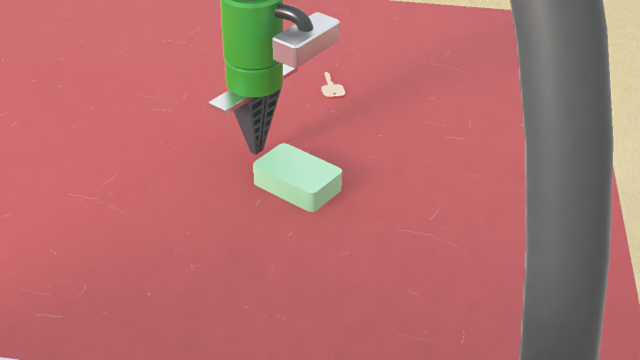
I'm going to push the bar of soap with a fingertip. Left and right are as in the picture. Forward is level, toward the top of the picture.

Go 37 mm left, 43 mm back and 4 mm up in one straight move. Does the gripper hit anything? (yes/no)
no
